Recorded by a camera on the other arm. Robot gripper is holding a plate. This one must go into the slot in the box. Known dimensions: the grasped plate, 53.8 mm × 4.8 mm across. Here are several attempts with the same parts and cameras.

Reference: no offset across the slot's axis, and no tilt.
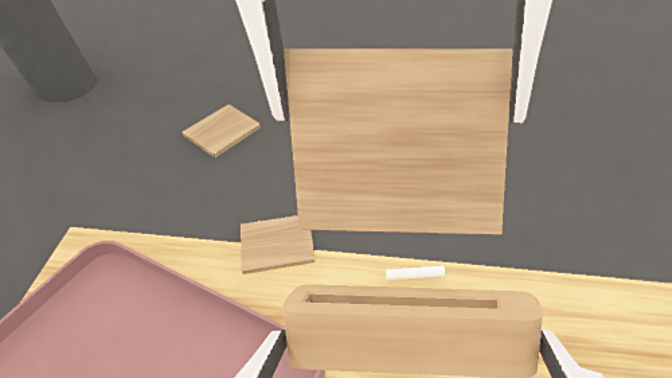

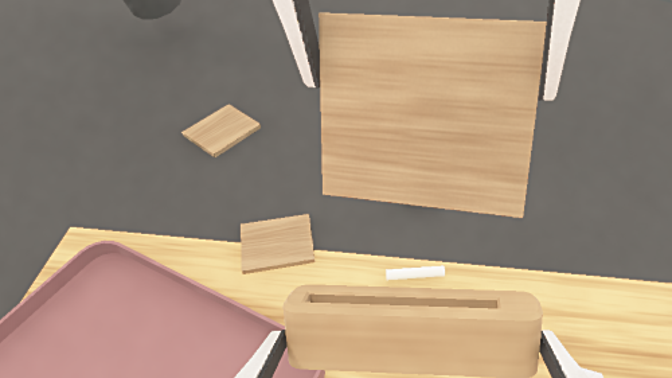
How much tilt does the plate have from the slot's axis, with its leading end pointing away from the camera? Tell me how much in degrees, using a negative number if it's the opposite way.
0
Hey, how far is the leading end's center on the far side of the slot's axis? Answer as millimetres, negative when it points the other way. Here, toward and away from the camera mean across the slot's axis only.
1
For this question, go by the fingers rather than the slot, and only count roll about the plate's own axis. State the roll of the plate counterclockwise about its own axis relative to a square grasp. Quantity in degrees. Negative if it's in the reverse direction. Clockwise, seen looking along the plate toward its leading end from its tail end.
0
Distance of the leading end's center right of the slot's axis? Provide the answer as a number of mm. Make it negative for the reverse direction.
6
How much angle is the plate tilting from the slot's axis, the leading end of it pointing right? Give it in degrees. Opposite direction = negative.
-3
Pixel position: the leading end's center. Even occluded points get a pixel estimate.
[420, 203]
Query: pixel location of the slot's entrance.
[401, 299]

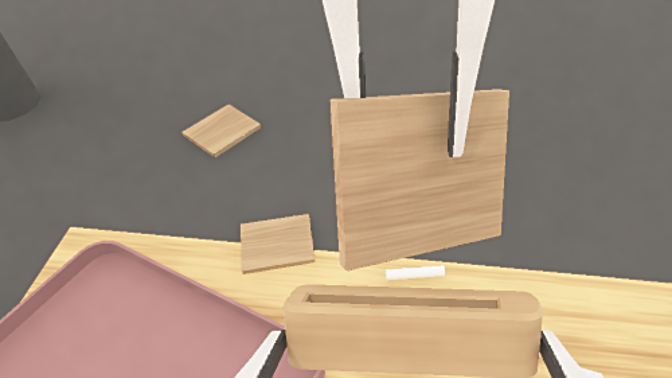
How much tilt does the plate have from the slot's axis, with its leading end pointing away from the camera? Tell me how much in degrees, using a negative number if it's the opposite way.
0
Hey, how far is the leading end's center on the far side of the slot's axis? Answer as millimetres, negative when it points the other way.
14
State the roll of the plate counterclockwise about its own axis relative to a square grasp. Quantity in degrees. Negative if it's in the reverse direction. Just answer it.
27
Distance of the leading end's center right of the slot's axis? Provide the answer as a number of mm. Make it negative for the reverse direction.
7
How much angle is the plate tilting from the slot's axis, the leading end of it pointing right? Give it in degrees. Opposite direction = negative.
0
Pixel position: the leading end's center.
[426, 249]
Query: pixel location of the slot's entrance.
[401, 299]

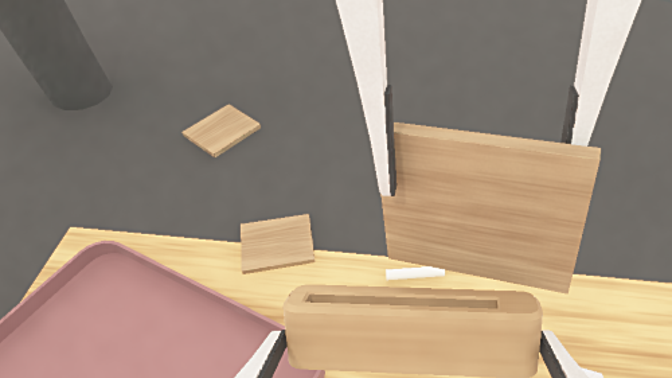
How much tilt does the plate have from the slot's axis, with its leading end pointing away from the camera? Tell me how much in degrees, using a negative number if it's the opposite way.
22
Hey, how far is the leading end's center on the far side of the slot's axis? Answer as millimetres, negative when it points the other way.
10
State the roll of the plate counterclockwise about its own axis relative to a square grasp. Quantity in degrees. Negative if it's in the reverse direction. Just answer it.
-14
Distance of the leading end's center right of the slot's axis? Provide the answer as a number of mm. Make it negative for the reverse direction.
22
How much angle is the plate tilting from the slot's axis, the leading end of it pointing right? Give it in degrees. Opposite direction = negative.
1
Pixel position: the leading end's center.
[475, 270]
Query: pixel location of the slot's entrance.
[401, 299]

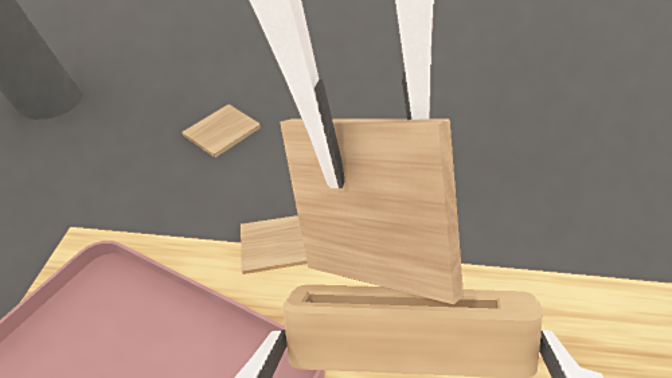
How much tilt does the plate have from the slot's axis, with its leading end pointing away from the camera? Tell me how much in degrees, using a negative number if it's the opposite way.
0
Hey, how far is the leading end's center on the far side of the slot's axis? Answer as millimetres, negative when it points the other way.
3
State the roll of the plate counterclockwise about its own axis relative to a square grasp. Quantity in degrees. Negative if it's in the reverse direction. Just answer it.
-32
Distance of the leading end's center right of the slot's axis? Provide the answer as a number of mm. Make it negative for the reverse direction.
-6
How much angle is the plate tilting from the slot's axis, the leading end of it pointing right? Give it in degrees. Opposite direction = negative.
6
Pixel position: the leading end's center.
[378, 281]
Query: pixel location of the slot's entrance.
[401, 299]

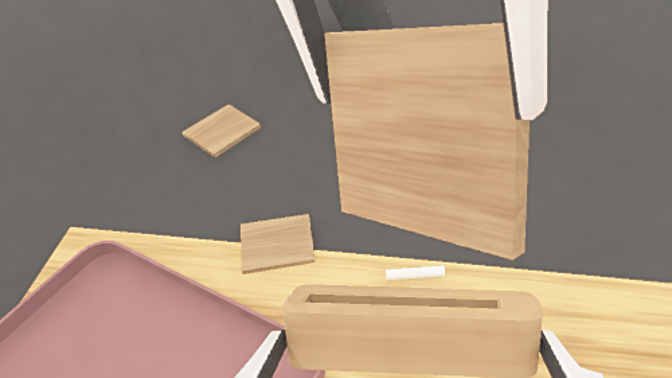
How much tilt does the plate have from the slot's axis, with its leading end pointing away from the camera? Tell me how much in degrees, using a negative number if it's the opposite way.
0
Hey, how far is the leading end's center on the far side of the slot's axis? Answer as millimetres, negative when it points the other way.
-12
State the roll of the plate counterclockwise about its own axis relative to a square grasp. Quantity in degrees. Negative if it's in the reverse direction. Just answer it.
0
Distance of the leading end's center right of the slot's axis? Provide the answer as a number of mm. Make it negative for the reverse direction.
6
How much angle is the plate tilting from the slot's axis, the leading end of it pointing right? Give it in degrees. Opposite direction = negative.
2
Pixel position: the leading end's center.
[421, 229]
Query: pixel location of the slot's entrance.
[401, 299]

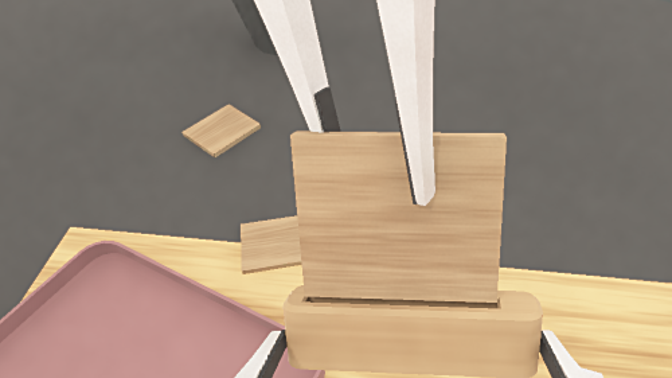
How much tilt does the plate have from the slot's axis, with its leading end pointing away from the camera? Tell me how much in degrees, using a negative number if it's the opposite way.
0
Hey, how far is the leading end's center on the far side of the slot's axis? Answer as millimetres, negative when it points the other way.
0
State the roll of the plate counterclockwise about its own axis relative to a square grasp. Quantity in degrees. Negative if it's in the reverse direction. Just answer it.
27
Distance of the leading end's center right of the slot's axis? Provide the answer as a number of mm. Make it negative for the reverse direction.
0
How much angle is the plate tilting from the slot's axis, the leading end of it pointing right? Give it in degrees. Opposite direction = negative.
0
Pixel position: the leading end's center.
[400, 296]
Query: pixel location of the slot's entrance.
[401, 299]

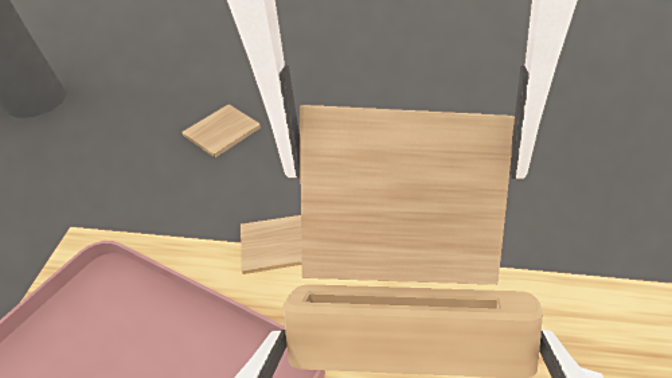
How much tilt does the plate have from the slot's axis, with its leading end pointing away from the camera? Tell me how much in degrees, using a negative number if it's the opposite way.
-4
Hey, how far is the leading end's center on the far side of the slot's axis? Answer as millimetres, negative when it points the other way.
0
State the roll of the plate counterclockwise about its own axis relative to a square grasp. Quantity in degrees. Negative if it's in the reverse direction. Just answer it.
3
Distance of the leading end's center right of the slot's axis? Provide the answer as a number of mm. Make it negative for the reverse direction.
0
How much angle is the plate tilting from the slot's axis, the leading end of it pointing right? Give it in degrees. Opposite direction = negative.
-3
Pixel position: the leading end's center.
[400, 278]
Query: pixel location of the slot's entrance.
[401, 299]
